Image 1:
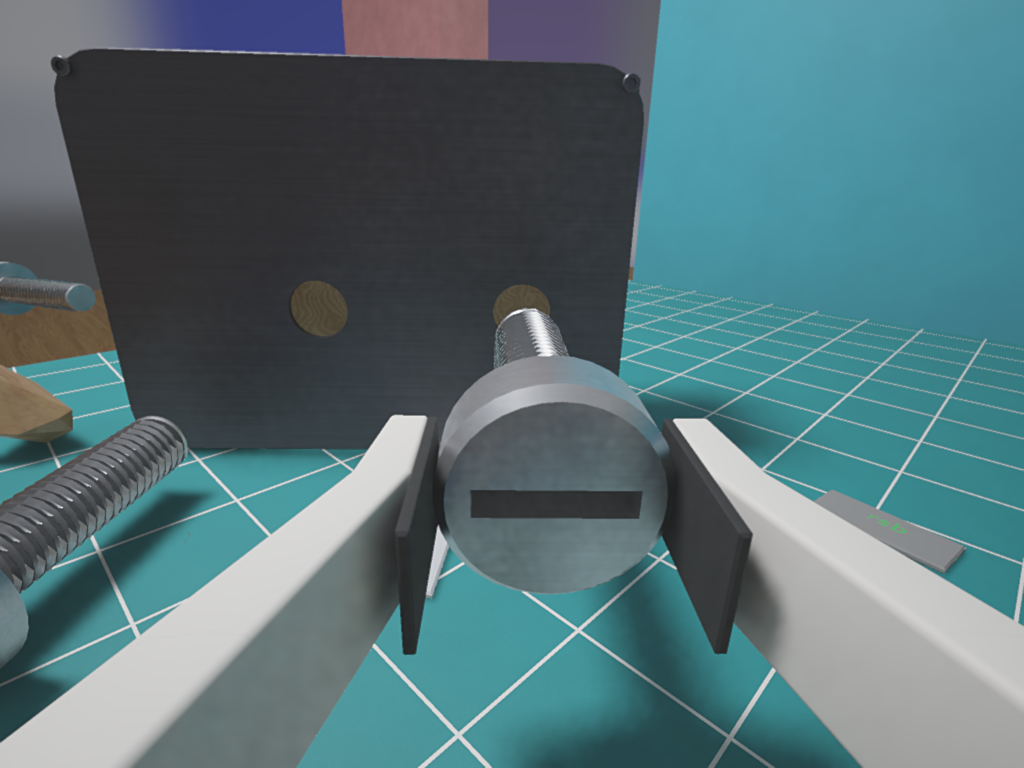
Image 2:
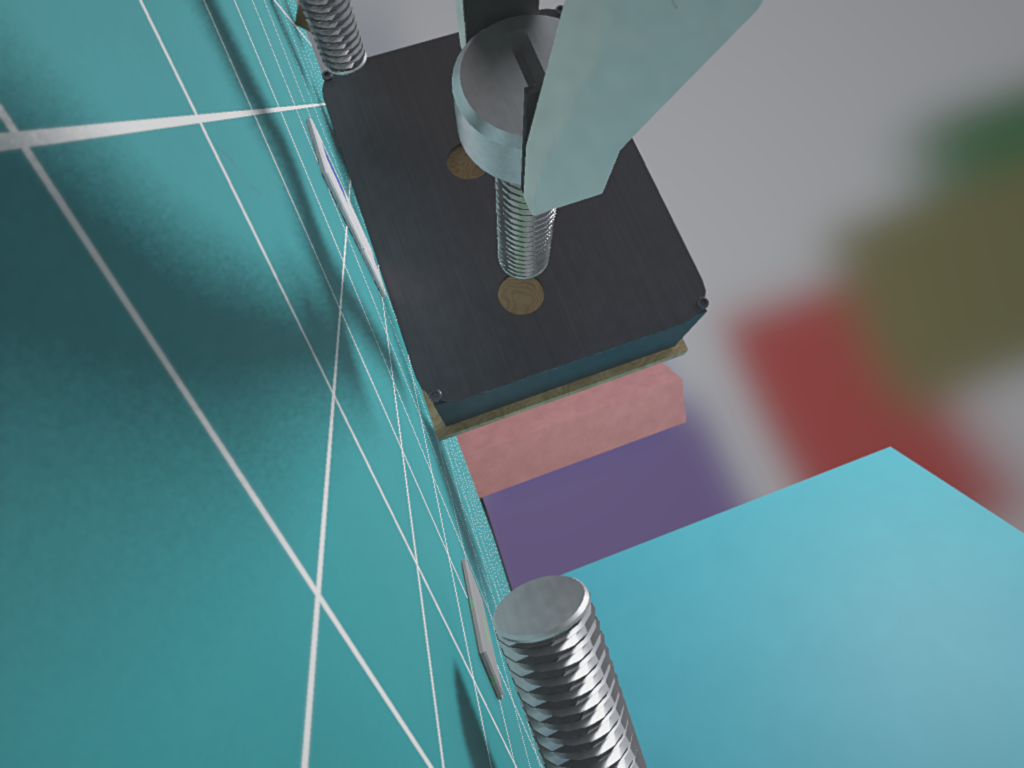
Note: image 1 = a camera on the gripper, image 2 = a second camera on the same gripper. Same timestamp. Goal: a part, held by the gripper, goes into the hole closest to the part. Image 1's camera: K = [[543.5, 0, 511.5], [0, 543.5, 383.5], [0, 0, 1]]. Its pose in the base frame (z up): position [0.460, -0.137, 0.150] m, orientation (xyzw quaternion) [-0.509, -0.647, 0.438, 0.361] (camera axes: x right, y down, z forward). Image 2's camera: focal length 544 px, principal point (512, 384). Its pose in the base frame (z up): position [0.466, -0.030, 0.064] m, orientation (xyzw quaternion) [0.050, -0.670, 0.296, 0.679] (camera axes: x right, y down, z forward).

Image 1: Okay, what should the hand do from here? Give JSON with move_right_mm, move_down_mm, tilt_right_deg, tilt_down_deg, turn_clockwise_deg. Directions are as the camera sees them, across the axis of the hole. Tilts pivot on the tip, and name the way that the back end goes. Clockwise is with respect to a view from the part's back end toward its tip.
{"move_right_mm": -0.3, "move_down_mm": -0.1, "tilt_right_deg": 0, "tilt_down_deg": 0, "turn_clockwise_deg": 0}
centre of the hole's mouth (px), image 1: (521, 313)
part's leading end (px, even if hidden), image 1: (527, 339)
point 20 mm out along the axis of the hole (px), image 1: (524, 327)
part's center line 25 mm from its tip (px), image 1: (532, 366)
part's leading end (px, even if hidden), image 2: (523, 257)
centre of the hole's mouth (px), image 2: (521, 292)
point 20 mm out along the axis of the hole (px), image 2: (522, 272)
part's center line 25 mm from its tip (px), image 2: (525, 222)
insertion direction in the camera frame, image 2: [-0.01, 0.25, 0.97]
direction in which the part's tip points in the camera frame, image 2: [-0.01, 0.25, 0.97]
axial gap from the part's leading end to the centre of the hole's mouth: 33.5 mm
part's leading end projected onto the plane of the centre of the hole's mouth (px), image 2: (521, 293)
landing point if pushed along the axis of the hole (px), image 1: (522, 313)

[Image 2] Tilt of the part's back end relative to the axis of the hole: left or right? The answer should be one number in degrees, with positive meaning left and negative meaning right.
0
